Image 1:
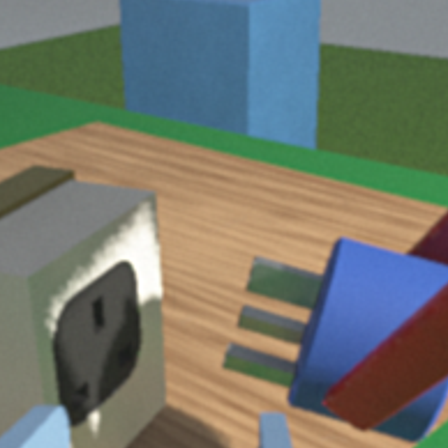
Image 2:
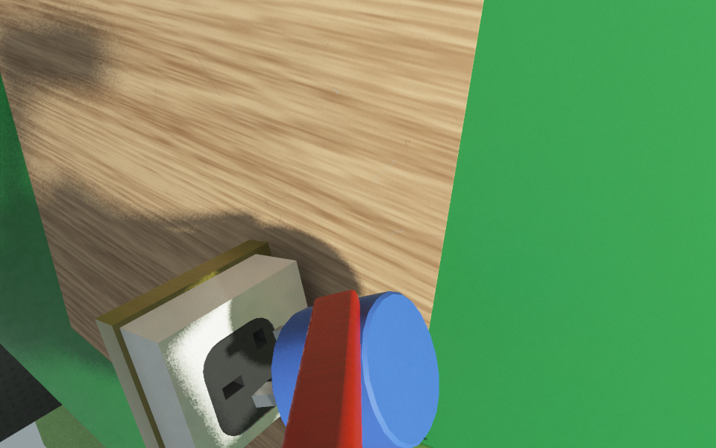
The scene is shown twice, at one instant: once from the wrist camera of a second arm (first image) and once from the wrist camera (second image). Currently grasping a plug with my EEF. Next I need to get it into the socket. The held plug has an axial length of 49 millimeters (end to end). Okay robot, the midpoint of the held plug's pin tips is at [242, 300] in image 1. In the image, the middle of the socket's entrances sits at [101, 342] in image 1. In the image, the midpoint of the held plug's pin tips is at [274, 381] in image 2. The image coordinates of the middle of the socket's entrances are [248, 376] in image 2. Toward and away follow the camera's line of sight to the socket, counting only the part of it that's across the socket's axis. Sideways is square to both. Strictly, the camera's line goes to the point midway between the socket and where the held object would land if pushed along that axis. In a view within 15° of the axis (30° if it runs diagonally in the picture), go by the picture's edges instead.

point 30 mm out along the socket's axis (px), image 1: [211, 366]
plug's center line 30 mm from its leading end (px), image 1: [363, 336]
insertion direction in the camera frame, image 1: [-0.90, -0.20, 0.39]
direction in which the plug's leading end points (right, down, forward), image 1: [-0.95, -0.29, 0.07]
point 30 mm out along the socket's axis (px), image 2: [303, 397]
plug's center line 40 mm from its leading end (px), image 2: [378, 369]
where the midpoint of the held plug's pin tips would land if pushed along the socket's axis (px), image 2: [215, 359]
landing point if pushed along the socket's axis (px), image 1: [127, 279]
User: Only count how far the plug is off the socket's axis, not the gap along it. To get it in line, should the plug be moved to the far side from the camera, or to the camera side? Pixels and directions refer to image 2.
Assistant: To the far side from the camera, 18.1 mm.
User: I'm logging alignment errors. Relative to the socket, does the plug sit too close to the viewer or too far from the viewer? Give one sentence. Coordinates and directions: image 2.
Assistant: It sits too close to the viewer.
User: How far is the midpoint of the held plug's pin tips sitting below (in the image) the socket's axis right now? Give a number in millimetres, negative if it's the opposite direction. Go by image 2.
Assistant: -1.4
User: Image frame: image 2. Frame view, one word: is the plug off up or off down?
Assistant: up
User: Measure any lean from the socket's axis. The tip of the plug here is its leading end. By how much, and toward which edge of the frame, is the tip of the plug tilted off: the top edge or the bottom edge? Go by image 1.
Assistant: 5° toward the top edge
